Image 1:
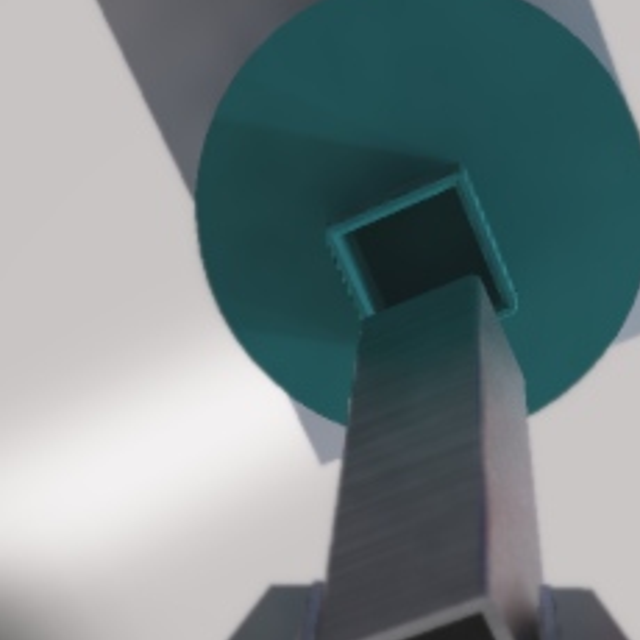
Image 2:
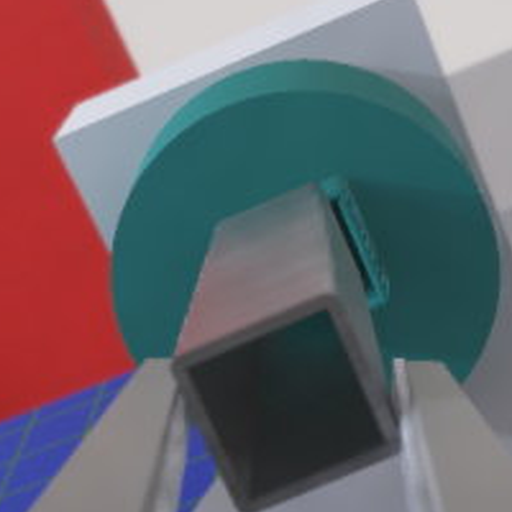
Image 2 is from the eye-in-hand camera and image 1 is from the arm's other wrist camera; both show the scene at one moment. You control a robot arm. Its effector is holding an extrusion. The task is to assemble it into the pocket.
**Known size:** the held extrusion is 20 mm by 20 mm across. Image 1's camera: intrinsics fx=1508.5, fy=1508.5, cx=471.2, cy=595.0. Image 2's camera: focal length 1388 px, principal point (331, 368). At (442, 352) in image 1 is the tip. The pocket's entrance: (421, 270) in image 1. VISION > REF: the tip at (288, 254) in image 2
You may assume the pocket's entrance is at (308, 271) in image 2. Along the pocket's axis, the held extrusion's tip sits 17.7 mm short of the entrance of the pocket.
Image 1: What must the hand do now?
Swing the extrusion's tail end 8° up in the image, pivoting on its tip. Move the extrusion 3 mm left and 9 mm up in the image. Then slide it straight in.

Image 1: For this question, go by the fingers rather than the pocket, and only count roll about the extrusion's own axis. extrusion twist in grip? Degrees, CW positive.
-24°

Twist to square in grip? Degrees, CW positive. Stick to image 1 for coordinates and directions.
+24°
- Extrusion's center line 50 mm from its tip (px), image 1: (440, 503)
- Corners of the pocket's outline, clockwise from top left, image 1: (339, 237), (454, 186), (503, 303), (390, 351)
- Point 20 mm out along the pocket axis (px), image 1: (420, 296)
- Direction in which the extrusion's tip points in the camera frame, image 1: [-0.01, -0.52, 0.85]
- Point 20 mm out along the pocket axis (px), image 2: (308, 308)
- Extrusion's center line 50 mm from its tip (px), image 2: (288, 318)
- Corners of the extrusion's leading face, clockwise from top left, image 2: (212, 224), (318, 178), (363, 283), (259, 327)
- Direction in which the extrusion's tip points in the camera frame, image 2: [-0.03, -0.26, 0.97]
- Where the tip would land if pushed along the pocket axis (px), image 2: (289, 223)
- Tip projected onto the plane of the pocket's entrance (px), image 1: (442, 326)
